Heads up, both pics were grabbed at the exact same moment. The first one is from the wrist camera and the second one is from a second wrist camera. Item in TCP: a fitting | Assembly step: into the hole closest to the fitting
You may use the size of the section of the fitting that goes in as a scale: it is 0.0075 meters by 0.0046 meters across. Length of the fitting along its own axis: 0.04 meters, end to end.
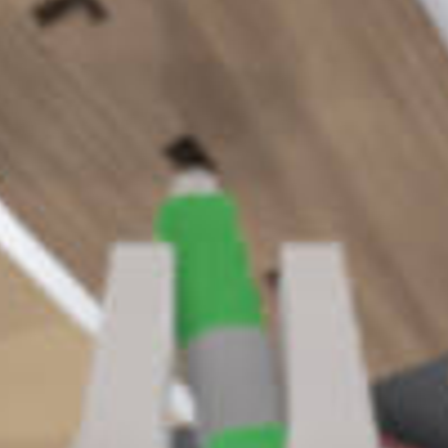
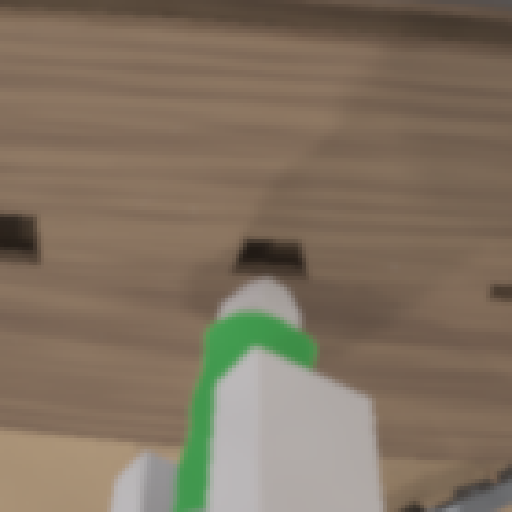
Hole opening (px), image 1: (187,158)
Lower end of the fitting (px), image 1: (186,182)
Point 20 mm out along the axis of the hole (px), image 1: (183,278)
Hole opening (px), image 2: (271,258)
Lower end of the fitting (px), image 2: (270,288)
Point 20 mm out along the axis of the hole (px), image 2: (265,413)
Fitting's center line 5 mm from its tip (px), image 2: (263,329)
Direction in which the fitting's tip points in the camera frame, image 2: [0.12, -0.72, 0.68]
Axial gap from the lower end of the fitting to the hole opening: 4.3 mm
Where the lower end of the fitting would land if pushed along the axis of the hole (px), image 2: (271,258)
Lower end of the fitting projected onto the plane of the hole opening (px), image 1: (187,158)
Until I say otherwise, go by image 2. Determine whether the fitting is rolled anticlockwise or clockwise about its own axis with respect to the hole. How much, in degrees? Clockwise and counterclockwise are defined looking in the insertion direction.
Clockwise, 37°
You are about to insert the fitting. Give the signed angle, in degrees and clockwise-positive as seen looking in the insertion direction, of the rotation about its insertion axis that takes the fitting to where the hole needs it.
-37°
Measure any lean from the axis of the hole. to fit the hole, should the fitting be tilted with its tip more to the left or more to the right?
left
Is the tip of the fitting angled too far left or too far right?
Too far right
